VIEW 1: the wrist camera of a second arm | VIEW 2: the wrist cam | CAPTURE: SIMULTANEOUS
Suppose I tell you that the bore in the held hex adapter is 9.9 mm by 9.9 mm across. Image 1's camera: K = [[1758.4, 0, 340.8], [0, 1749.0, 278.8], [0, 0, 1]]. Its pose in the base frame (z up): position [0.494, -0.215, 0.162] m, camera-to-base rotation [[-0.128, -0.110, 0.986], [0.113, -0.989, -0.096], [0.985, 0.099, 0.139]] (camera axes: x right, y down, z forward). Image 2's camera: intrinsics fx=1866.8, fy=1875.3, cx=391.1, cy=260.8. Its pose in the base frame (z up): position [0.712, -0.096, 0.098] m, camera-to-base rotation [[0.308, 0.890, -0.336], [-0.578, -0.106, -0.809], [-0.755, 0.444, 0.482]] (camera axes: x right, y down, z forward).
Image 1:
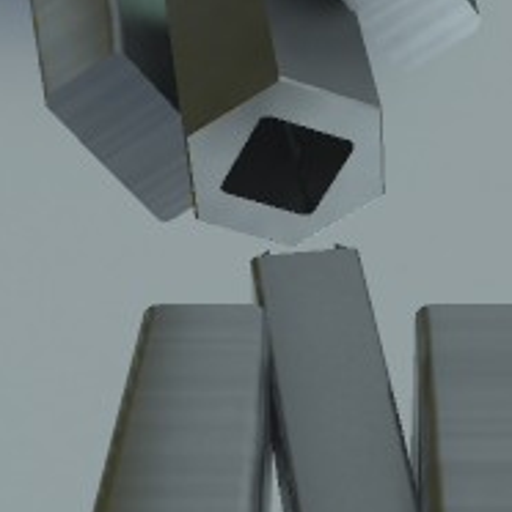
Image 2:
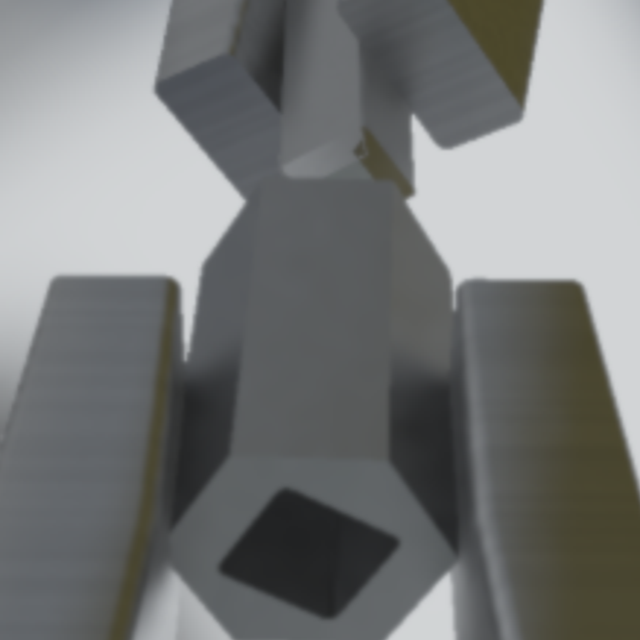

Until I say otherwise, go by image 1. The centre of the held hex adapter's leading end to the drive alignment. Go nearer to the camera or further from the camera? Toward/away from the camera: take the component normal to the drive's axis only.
further

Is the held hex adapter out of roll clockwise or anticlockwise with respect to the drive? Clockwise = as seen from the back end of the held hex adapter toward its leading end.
anticlockwise

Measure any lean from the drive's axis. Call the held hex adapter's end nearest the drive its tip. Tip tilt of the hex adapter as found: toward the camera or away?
As found, the tip is tilted 4° away from the camera.
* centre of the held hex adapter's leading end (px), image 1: (287, 167)
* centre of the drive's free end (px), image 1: (302, 280)
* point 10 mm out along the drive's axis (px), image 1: (289, 212)
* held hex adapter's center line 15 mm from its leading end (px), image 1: (268, 71)
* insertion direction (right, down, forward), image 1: [0.14, 0.63, -0.76]
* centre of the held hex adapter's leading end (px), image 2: (326, 266)
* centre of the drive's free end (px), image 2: (348, 194)
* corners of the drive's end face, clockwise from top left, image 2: (288, 184), (361, 147), (406, 205), (334, 240)
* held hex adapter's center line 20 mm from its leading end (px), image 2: (316, 423)
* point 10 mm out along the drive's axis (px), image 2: (348, 266)
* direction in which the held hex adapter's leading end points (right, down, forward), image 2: [0.01, -0.59, 0.80]
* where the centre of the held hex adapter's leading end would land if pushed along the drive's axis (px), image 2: (327, 172)
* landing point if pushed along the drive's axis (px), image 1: (305, 252)
